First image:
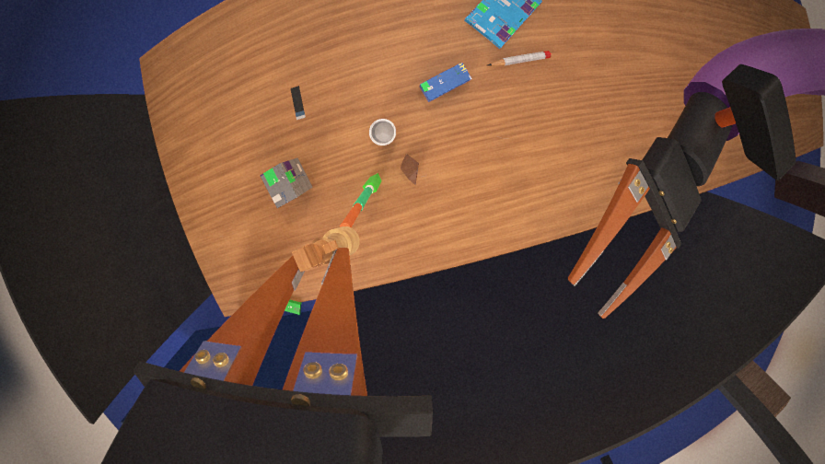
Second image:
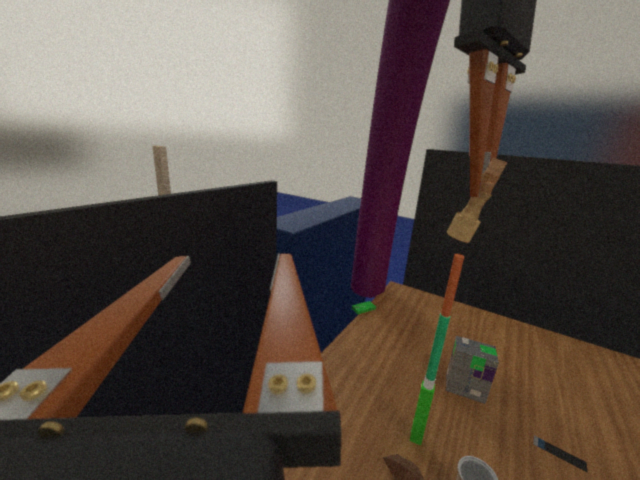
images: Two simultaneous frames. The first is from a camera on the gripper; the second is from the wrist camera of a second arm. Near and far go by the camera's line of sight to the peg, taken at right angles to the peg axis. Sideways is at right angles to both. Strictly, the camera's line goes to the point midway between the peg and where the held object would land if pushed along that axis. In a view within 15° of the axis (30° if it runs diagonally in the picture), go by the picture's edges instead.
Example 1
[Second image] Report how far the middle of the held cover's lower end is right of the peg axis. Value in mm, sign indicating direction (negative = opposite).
-4.4

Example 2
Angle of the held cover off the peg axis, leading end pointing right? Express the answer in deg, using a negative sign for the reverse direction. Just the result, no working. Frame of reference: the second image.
-14

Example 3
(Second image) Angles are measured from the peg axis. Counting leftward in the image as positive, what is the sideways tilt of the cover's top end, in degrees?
-14°

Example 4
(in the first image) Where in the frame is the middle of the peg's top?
(344,227)

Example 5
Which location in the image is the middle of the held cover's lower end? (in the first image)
(345,240)

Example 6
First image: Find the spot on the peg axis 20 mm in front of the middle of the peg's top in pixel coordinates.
(338,237)

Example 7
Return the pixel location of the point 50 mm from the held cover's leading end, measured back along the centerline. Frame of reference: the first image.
(315,253)

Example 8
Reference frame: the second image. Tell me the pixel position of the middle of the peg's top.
(459,255)

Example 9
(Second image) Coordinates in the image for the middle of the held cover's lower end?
(457,236)

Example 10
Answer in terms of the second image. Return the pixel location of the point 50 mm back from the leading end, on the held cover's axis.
(488,180)

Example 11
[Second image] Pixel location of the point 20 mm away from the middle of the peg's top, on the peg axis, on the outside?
(464,233)

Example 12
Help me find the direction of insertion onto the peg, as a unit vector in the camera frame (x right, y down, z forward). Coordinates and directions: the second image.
[-0.06, 0.94, 0.34]

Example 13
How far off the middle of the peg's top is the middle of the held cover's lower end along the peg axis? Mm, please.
16.9 mm

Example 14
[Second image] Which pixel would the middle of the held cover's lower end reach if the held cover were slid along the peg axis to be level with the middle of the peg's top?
(453,255)

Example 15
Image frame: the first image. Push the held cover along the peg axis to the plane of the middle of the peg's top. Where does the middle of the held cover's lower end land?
(350,232)
